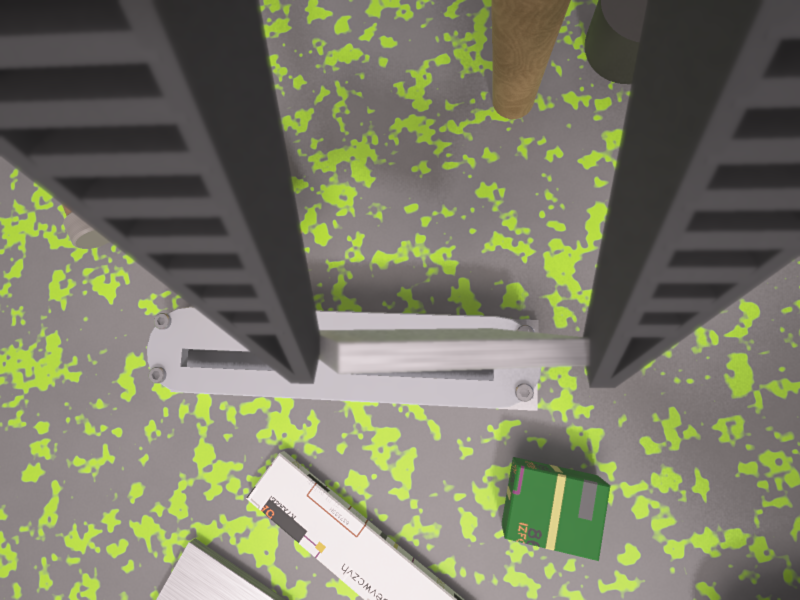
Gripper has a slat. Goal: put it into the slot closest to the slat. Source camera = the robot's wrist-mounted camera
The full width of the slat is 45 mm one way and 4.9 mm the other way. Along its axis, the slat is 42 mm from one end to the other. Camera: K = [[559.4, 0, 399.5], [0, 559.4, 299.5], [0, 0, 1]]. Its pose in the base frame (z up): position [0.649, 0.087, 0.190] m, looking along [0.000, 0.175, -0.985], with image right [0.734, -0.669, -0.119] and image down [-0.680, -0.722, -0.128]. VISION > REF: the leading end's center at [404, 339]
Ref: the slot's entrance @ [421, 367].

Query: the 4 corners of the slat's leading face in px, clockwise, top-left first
[308, 330], [491, 328], [491, 347], [308, 351]

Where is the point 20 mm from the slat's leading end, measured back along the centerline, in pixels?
[431, 345]

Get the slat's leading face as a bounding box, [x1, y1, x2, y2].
[308, 328, 491, 351]

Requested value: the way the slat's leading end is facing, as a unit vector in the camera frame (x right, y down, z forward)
[-0.27, 0.01, 0.96]

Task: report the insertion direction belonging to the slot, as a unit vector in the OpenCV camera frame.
[0.12, 0.13, 0.98]

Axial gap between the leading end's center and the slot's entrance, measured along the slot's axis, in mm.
Can't tell exactly from nearly end-on: about 43 to 63 mm. A side view would settle it.

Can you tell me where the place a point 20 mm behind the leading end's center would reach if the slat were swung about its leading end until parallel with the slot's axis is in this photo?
[393, 333]

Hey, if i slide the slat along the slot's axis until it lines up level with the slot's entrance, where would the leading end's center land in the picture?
[421, 348]

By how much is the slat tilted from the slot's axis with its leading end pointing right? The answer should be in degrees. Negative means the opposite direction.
-22

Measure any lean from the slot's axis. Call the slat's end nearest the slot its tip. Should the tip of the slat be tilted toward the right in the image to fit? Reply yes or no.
yes

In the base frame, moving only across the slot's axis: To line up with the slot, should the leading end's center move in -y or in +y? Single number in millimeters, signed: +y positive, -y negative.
-4.7

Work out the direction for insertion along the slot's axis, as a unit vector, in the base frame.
[0.00, 0.00, -1.00]

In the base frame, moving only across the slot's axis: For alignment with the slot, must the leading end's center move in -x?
Yes

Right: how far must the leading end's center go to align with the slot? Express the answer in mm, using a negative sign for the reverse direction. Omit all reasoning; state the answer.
+0.1

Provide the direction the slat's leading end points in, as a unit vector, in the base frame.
[-0.20, 0.34, -0.92]

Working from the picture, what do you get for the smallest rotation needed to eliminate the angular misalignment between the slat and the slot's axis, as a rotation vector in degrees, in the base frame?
[-20, -12, 0]

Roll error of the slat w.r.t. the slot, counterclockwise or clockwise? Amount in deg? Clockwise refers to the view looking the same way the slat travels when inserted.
3 deg counterclockwise

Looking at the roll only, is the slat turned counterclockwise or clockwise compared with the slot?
Counterclockwise

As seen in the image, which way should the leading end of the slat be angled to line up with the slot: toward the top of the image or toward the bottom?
bottom

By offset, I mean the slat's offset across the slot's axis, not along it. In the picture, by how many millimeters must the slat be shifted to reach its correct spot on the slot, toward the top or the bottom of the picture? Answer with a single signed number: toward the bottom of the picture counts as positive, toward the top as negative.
+6.3 mm

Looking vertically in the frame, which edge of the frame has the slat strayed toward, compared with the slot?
The top edge
